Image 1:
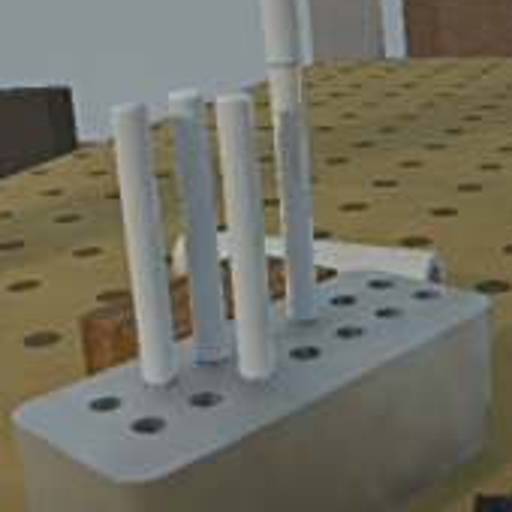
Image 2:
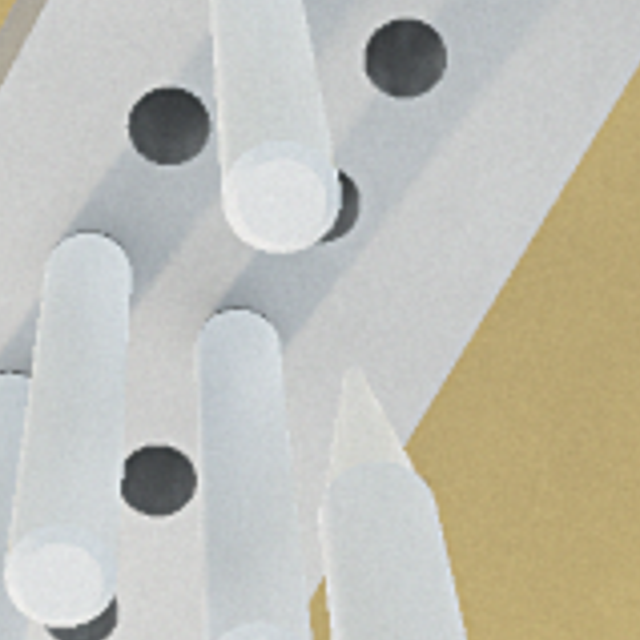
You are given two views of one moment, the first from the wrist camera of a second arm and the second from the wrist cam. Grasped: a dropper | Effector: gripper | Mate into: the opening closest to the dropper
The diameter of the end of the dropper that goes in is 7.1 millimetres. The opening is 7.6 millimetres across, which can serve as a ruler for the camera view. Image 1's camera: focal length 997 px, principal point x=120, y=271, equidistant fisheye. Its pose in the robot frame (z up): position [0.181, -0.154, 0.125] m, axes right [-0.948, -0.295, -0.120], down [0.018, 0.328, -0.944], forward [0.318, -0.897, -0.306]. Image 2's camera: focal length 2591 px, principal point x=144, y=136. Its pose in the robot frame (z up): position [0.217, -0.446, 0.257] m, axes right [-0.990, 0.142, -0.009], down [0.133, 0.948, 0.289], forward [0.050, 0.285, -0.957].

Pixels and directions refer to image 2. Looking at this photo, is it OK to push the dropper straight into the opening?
Yes. It's lined up and straight, so push it straight in.
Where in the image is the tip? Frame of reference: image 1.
x=294, y=181
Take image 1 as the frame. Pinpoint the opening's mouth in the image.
x=305, y=353
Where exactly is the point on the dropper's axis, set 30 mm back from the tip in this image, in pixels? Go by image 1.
x=283, y=47
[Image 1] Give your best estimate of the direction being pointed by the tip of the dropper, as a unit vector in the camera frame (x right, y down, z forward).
[0.11, 0.95, 0.28]
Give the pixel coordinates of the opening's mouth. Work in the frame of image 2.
x=319, y=204
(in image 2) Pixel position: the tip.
x=353, y=375
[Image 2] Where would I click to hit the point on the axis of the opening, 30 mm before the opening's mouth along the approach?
x=340, y=320
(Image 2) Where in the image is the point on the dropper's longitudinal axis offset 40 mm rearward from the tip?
x=392, y=601
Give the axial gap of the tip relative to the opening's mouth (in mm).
41.9 mm
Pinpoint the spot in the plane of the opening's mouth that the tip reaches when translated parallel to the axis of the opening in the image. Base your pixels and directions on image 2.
x=322, y=204
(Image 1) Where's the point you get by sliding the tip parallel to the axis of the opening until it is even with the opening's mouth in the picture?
x=306, y=353
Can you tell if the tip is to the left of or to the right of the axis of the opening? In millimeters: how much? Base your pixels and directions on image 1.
Right, 0.2 mm
